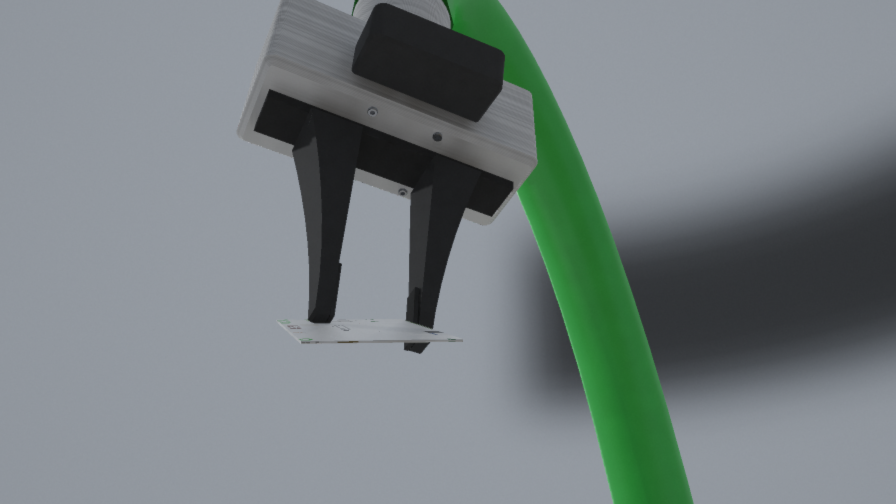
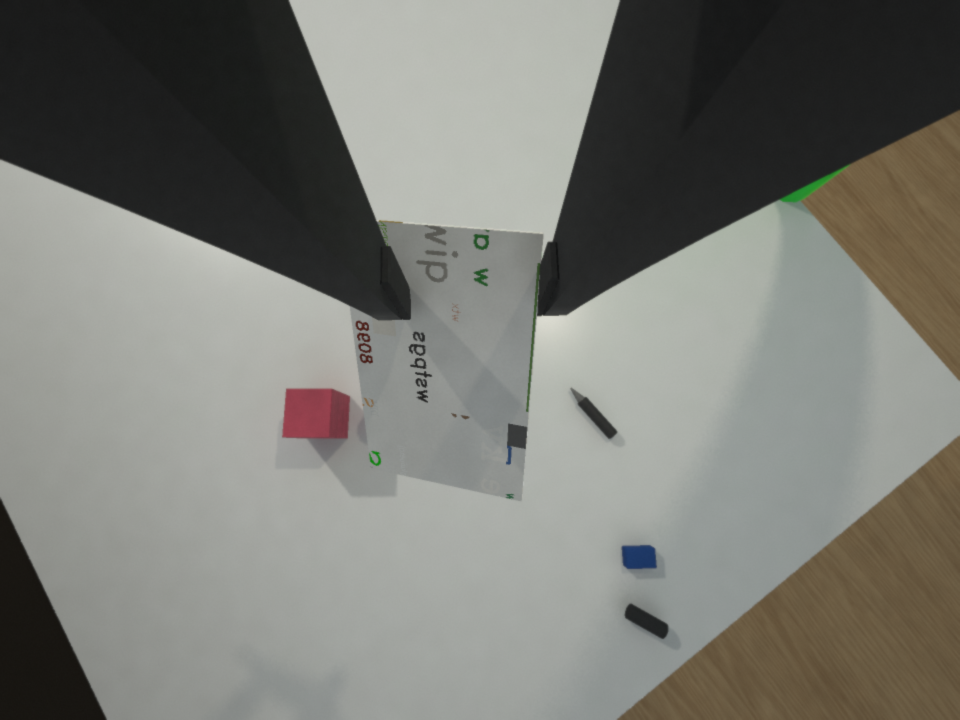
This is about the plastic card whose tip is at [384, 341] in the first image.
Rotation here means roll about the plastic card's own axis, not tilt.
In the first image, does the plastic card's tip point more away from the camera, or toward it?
toward
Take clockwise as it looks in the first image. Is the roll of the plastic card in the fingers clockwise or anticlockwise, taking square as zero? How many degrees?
17 deg anticlockwise
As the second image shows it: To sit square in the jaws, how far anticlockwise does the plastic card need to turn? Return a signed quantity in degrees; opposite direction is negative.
17
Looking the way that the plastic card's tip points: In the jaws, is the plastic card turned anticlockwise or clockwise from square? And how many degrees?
17 deg clockwise
